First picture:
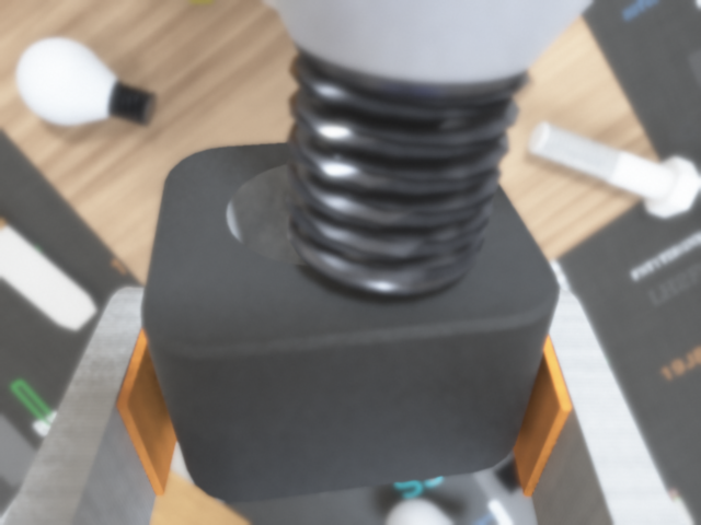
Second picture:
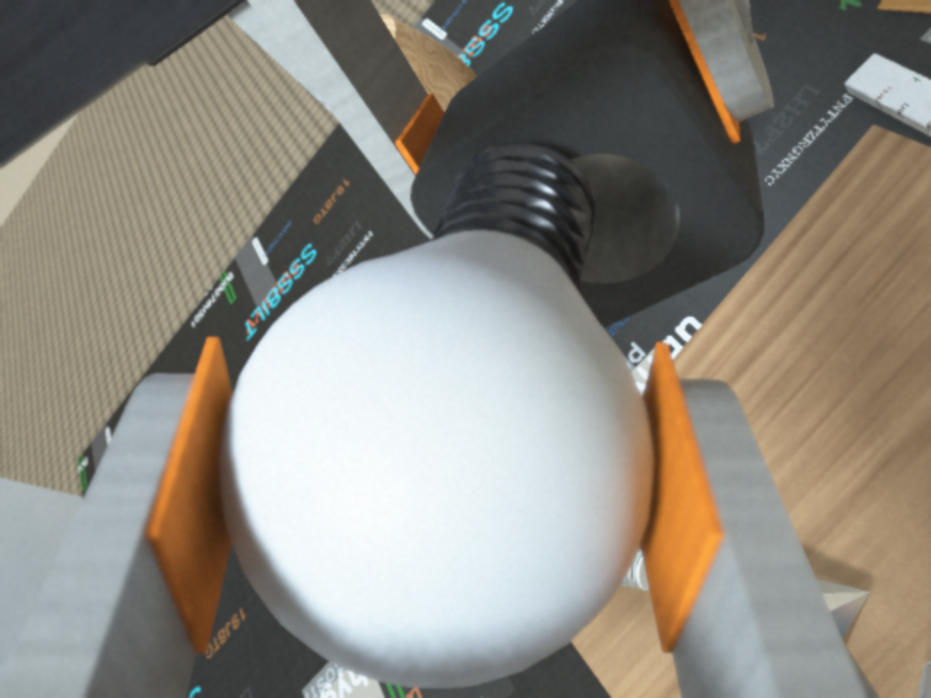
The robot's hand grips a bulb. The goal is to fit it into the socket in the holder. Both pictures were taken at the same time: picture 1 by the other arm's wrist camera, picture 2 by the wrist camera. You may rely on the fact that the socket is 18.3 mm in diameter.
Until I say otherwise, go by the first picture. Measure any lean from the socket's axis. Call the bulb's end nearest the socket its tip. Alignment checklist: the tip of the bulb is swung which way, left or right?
left
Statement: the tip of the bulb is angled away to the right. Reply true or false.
false
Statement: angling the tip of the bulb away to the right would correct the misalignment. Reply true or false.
true
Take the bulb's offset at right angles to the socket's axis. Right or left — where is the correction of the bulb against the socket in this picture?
Left
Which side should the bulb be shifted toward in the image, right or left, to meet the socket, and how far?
Left, 6 mm
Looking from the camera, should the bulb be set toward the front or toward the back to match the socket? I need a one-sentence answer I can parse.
It should be set toward the back.
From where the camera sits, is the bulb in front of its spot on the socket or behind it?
in front
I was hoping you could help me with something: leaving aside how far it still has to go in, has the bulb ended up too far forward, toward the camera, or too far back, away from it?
forward
